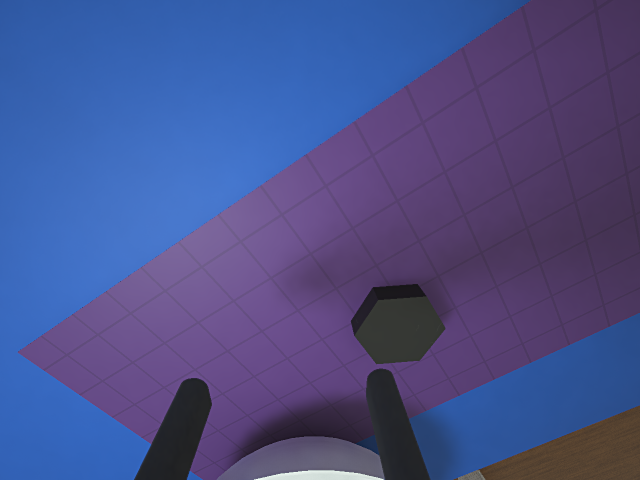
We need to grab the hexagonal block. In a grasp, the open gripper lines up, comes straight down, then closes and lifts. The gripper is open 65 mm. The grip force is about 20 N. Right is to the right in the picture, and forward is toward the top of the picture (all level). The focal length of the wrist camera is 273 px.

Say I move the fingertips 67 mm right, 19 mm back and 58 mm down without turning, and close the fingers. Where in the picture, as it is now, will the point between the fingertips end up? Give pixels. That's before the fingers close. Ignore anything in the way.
(397, 327)

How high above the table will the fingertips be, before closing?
8 mm

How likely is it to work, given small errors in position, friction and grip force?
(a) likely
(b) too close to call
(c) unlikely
a

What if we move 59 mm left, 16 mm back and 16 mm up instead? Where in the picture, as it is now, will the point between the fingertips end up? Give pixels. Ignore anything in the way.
(131, 463)

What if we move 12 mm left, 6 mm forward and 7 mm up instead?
(257, 394)

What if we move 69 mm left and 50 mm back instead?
(148, 470)

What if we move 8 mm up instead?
(288, 405)

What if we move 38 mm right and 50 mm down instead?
(358, 312)

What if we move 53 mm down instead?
(294, 311)

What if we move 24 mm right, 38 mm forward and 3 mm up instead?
(349, 318)
